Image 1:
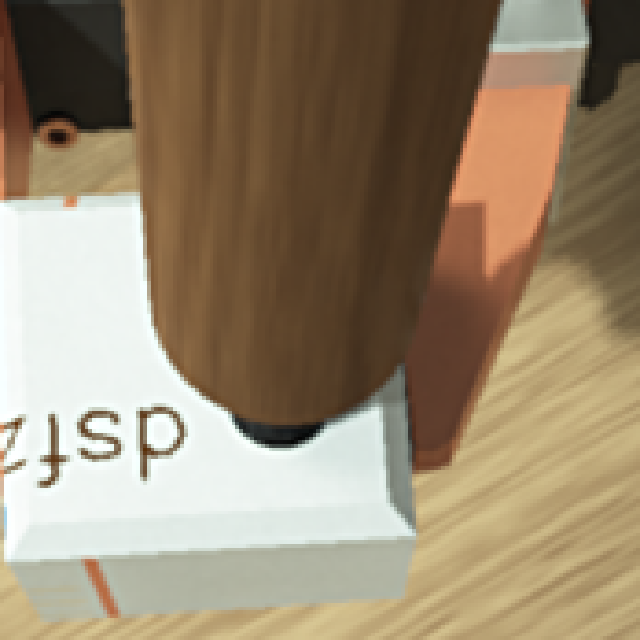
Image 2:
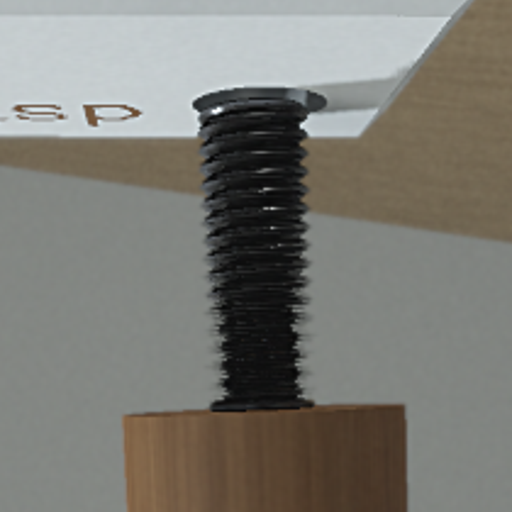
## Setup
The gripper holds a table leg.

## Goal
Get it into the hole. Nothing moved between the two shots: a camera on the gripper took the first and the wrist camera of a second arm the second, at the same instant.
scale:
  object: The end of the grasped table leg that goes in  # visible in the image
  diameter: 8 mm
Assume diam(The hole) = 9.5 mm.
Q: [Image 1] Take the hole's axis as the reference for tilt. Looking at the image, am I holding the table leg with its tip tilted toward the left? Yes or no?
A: Yes
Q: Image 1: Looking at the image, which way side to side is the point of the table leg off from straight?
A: Left
